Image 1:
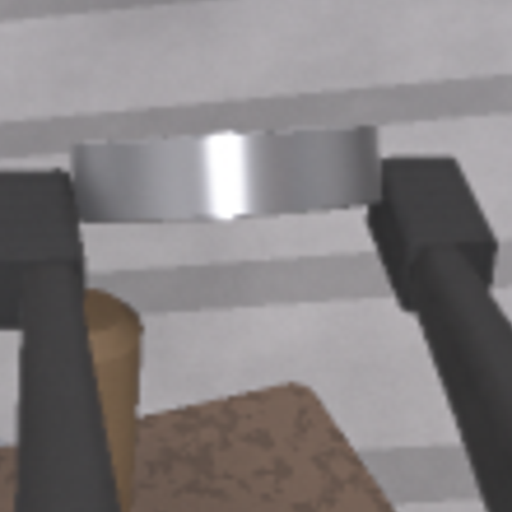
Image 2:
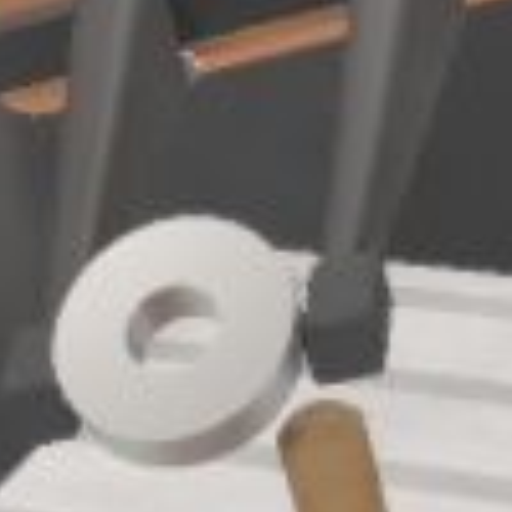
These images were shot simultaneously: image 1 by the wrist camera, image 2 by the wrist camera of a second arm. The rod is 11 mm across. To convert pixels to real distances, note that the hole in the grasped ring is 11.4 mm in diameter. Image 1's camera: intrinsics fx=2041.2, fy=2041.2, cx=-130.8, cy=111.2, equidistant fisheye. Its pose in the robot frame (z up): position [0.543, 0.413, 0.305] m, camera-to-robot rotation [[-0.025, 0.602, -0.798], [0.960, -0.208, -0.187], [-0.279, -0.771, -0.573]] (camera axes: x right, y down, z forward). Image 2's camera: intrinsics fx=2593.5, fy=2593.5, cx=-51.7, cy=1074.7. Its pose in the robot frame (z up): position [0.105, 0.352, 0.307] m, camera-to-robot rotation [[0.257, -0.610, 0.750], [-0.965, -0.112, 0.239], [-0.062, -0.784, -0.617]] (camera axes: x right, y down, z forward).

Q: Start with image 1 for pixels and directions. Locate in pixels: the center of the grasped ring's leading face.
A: [228, 211]

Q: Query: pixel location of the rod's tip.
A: [87, 310]

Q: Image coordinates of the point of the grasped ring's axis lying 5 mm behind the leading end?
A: [225, 157]

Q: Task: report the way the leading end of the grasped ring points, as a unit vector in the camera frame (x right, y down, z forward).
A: [0.06, 1.00, -0.01]

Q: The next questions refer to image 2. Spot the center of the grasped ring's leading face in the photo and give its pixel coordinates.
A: [187, 359]

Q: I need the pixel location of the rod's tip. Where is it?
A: [316, 413]

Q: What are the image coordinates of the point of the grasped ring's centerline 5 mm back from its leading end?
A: [176, 337]

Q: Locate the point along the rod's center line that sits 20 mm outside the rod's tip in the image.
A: [275, 259]

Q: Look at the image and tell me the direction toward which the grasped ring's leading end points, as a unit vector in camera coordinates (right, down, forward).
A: [0.34, 0.26, 0.90]

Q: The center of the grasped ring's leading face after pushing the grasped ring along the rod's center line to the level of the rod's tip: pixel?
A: [210, 437]

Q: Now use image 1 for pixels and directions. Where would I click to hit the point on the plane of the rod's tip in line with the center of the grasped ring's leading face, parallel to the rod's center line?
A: [220, 300]

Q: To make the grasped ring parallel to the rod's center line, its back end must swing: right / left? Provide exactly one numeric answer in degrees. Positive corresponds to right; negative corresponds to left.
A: 7

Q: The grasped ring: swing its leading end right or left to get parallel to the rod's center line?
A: left

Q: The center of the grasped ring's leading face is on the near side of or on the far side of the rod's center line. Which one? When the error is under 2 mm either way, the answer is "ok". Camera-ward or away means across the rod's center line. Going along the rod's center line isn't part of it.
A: far side

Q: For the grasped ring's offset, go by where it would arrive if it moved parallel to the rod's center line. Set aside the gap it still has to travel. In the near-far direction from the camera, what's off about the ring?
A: It's too far from the camera.

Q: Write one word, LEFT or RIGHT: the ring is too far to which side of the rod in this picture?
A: RIGHT

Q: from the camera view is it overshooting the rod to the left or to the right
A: to the right

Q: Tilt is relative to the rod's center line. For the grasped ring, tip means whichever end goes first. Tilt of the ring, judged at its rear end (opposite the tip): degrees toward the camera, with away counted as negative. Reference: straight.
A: -33°
